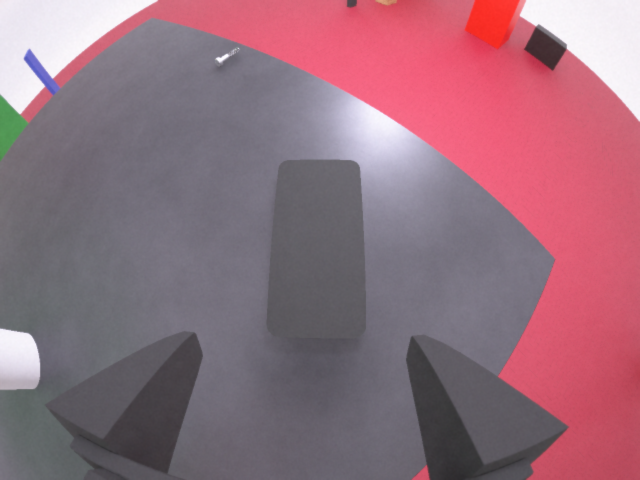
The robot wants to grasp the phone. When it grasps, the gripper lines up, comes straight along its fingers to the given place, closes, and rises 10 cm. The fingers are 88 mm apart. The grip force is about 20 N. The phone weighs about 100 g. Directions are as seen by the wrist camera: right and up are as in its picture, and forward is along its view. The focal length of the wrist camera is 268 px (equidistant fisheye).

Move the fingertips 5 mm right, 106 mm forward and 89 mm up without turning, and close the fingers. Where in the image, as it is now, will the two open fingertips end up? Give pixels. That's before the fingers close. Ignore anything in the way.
(261, 183) and (371, 182)

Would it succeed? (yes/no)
no
